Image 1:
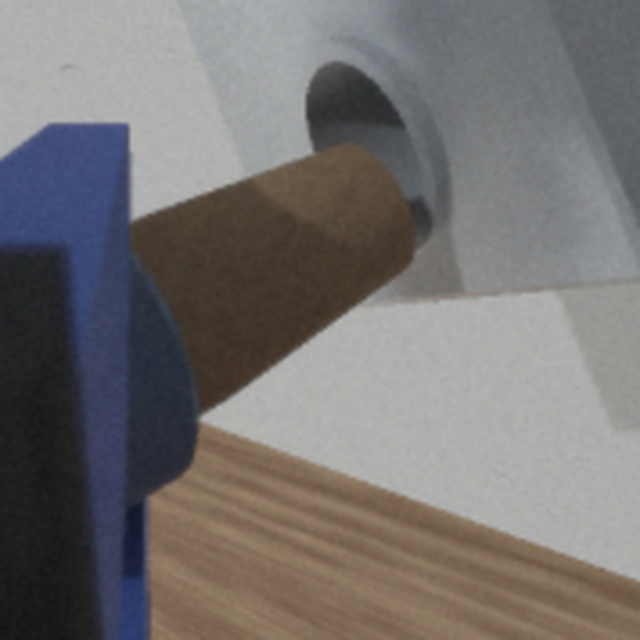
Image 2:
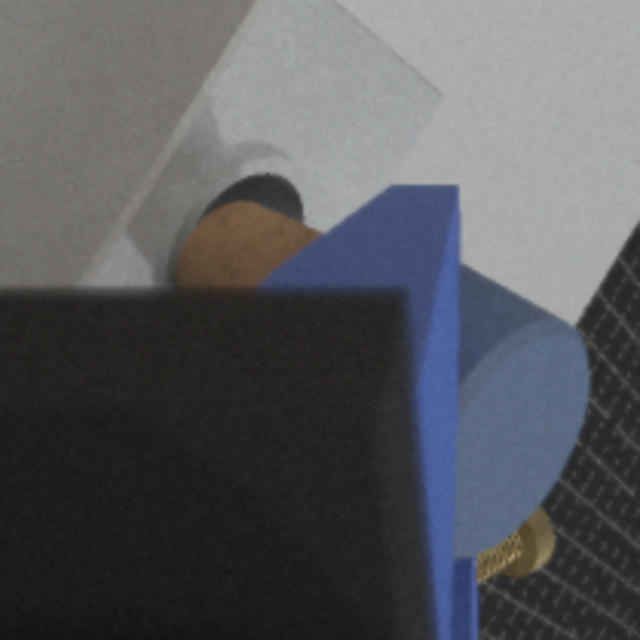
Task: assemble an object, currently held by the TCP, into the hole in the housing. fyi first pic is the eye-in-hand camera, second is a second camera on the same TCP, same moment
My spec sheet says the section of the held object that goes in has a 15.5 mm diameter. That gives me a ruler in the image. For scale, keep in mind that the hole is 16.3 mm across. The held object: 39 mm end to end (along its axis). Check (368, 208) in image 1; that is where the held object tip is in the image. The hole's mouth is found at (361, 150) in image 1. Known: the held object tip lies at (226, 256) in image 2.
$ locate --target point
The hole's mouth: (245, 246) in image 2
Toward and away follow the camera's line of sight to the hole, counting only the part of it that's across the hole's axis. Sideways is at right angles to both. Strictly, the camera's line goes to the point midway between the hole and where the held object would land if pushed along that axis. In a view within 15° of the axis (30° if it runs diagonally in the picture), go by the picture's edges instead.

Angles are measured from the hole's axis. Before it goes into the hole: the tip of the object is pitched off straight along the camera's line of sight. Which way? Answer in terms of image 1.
Away from the lens

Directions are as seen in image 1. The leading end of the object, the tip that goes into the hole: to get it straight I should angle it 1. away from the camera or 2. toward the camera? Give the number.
2

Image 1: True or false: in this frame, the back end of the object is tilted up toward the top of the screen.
False

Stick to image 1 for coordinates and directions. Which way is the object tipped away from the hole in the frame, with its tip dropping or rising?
rising

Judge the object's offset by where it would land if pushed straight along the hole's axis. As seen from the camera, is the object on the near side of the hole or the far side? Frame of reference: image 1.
near

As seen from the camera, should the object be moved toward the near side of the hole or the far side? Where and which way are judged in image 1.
far
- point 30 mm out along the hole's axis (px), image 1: (59, 290)
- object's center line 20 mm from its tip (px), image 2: (360, 344)
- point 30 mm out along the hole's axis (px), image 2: (458, 368)
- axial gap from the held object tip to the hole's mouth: 2.6 mm
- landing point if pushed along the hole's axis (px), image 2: (209, 247)
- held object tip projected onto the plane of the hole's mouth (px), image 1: (391, 197)

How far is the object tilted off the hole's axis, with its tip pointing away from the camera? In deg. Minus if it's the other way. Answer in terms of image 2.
+1

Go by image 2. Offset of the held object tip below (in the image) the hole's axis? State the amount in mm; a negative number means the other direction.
+1.8

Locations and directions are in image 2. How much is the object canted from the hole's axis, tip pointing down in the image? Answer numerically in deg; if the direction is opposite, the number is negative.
-2

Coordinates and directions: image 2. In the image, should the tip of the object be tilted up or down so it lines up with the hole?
down
